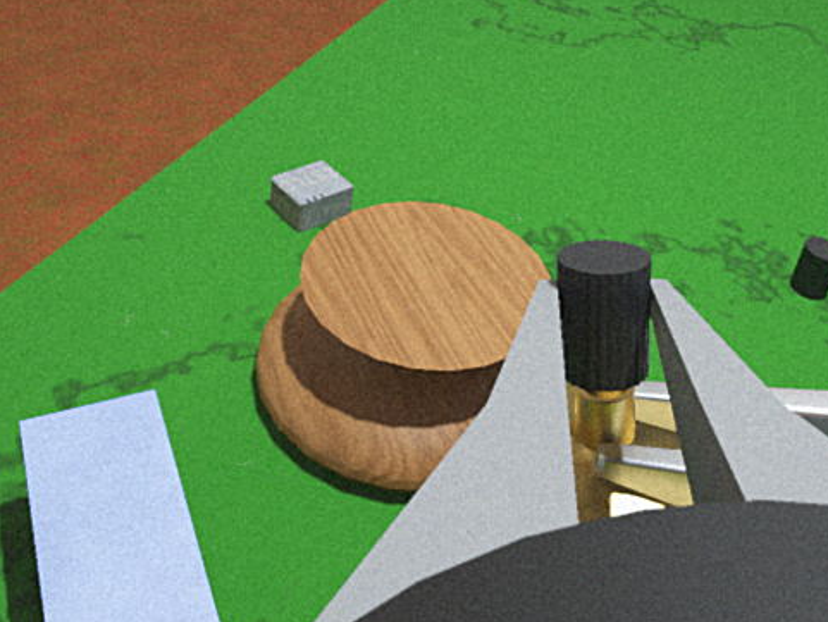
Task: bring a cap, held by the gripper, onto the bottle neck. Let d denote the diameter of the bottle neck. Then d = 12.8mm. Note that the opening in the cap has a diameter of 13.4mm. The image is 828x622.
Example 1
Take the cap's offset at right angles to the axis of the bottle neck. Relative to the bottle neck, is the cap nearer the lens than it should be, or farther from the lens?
Nearer

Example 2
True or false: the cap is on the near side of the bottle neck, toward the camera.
True

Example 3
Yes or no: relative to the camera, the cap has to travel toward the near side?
No

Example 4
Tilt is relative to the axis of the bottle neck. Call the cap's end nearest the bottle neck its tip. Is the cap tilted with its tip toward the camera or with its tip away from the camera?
It's tilted 14° with its tip toward the camera.
